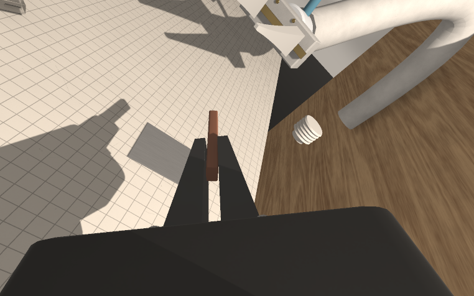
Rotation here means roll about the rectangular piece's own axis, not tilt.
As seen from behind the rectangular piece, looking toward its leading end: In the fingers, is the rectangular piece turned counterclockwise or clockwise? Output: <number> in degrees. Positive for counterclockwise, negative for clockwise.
-10
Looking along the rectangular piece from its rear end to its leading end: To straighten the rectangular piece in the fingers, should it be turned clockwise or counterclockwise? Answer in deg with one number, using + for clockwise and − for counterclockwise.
-10
